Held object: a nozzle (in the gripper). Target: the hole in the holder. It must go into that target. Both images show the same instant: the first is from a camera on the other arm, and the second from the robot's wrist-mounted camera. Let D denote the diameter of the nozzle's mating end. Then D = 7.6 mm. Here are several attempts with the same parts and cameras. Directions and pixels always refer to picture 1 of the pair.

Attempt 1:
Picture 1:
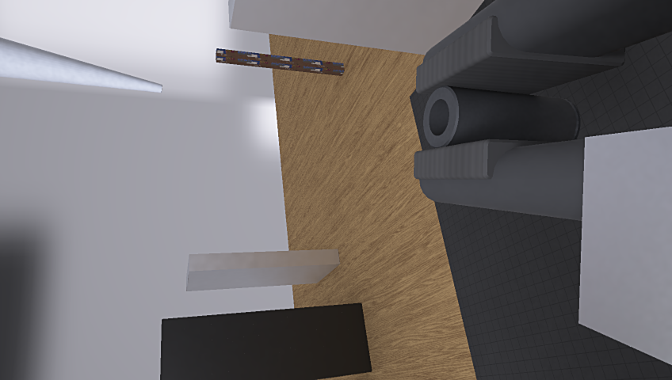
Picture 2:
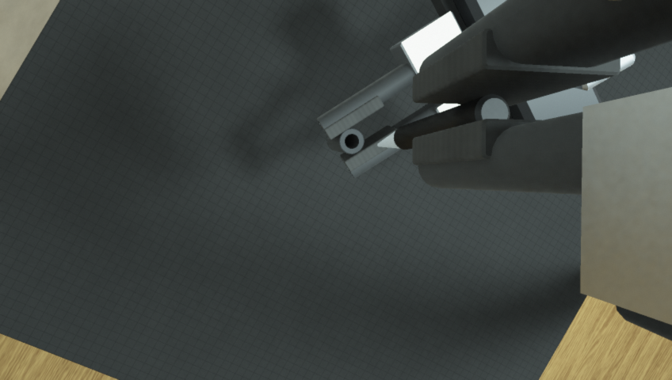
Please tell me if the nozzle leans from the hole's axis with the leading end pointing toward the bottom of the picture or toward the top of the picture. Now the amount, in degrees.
Down, 7°
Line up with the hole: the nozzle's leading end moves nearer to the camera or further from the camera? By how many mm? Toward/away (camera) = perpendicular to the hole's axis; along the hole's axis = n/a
Nearer, 3 mm
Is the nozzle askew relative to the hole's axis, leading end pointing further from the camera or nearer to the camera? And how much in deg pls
0°

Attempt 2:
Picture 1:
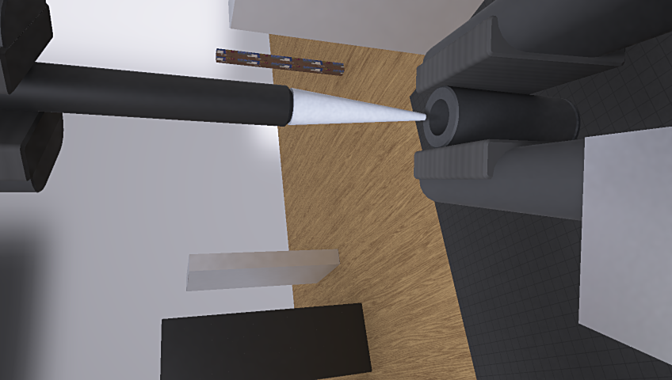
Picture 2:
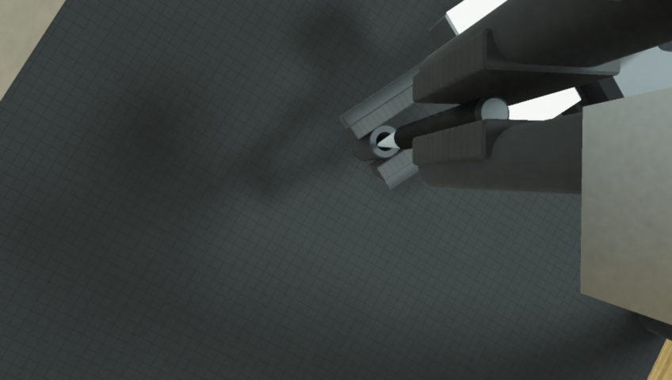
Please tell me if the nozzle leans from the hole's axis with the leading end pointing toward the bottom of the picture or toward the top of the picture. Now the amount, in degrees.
0°
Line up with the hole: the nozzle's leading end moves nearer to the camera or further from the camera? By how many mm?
Nearer, 3 mm
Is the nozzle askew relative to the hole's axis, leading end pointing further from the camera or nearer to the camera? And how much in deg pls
0°
